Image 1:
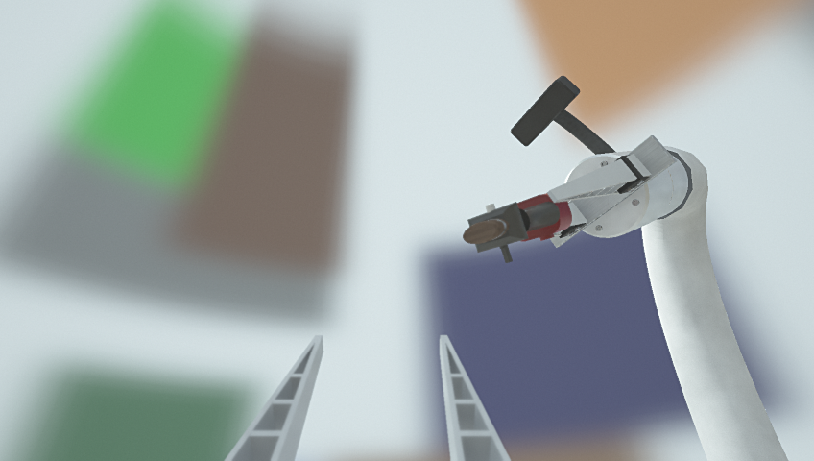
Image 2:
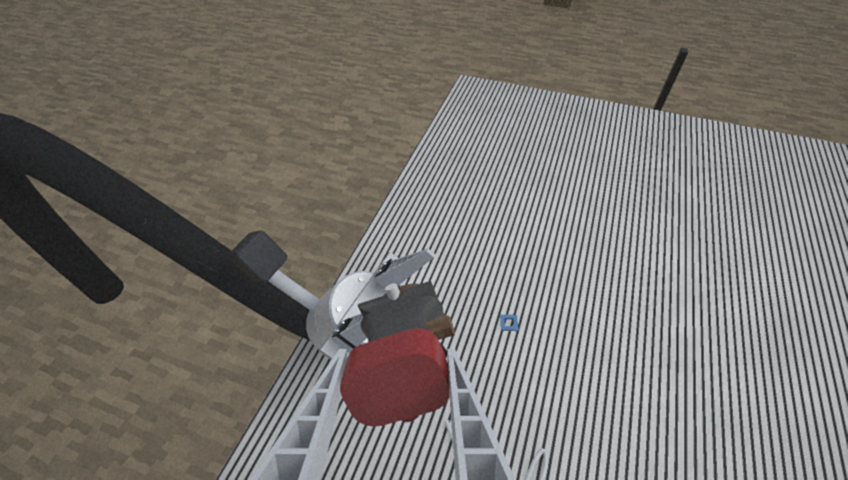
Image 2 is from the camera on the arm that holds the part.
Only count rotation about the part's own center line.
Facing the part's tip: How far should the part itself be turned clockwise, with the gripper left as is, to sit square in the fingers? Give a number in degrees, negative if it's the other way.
-19.7
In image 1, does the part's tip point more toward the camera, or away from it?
Toward
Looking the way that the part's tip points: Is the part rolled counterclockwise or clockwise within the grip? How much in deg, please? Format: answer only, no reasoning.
19.7° counterclockwise
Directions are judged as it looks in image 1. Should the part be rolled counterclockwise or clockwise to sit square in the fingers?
Counterclockwise
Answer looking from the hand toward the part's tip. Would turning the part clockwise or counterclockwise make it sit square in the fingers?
Clockwise
